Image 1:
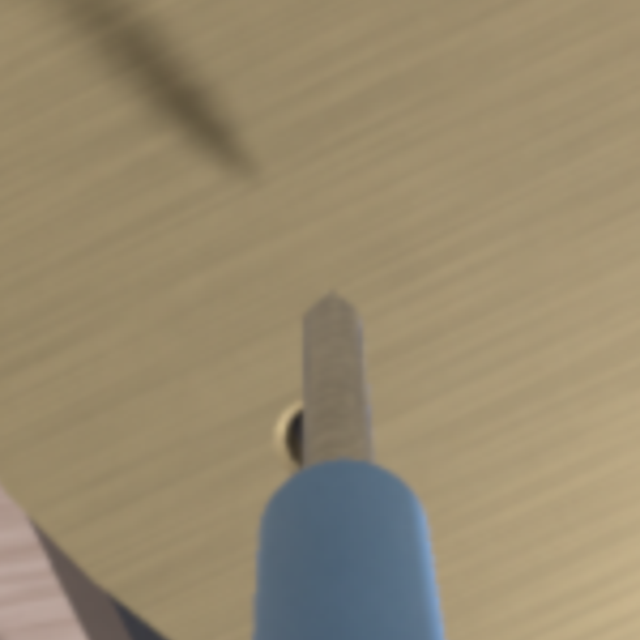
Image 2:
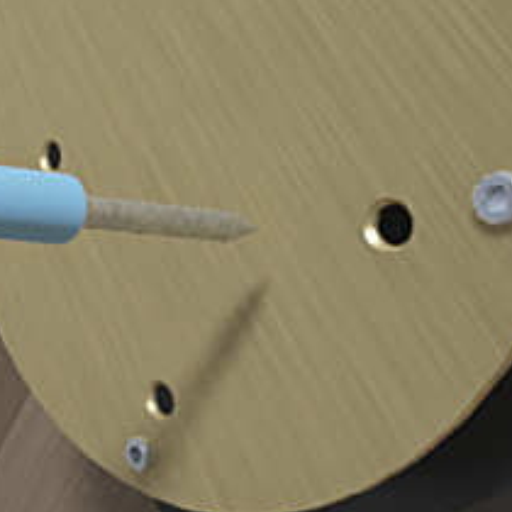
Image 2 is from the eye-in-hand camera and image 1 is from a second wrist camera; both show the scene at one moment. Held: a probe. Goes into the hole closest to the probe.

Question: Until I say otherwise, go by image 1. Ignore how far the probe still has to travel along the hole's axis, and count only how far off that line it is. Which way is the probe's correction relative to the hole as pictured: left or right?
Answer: Left
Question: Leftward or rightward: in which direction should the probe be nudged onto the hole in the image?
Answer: Leftward
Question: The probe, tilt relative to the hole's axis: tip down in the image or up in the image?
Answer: up
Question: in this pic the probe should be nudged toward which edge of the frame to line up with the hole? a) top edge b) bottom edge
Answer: b
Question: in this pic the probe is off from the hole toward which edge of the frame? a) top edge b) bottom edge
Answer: a
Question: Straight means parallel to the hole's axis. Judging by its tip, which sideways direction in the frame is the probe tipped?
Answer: Left
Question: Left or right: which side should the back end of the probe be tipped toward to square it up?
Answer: Left
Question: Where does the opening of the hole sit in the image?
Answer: (318,441)
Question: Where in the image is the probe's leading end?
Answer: (330,293)
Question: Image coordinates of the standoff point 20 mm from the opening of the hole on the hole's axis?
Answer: (295,522)
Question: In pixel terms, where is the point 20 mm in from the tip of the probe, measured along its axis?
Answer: (336,401)
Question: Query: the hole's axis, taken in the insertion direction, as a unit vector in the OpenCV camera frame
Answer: [0.04, -0.05, 1.00]
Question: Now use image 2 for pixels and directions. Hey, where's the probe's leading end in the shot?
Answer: (256,230)
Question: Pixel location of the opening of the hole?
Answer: (388,225)
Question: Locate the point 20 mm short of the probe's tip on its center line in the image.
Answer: (157,220)
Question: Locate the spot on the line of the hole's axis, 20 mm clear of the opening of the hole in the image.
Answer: (267,231)
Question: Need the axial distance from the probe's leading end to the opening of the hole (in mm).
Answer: 8.3
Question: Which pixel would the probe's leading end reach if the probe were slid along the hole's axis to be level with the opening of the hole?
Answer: (302,228)
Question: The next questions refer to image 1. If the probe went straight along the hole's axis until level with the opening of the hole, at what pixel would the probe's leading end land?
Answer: (338,273)
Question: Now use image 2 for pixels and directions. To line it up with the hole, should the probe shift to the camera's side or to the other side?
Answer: the camera's side
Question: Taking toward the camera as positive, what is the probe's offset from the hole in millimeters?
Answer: -14.5 mm
